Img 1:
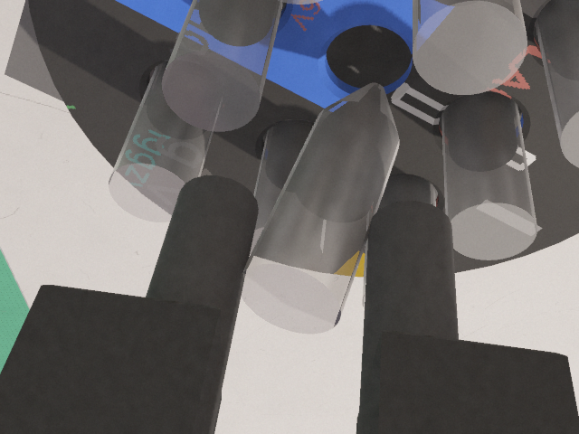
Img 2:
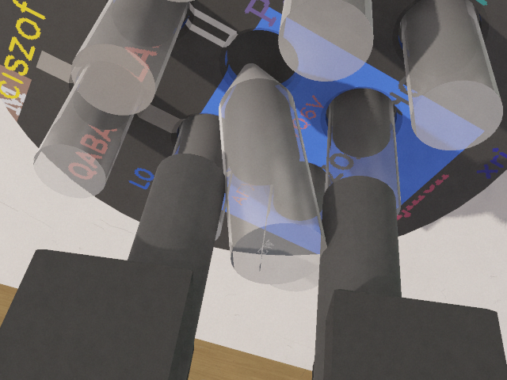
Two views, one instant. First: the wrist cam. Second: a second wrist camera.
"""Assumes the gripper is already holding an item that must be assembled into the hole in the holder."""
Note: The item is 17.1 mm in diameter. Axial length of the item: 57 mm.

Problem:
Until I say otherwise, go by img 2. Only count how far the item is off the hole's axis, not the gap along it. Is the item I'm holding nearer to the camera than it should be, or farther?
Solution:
It's nearer than it should be.

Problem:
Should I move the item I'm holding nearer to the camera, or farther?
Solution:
I should move it farther.

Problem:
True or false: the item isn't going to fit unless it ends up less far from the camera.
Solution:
False

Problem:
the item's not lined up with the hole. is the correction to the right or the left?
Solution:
to the right

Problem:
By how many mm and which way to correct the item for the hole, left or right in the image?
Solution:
2.2 mm right

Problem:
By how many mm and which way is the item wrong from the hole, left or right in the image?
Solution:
2.2 mm left

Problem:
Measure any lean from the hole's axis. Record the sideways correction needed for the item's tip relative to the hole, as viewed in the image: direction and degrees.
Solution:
Right, 11.8°
